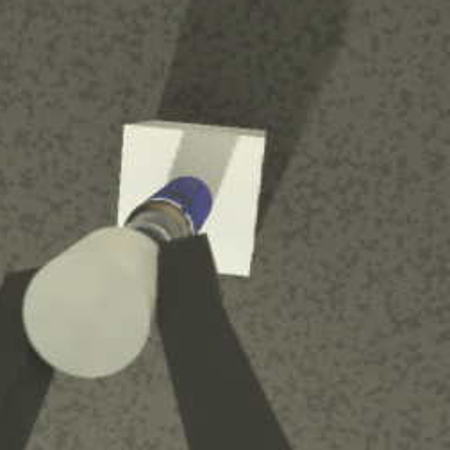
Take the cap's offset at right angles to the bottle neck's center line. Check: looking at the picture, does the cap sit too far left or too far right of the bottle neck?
Too far right

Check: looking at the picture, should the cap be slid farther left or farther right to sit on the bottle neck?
Farther left
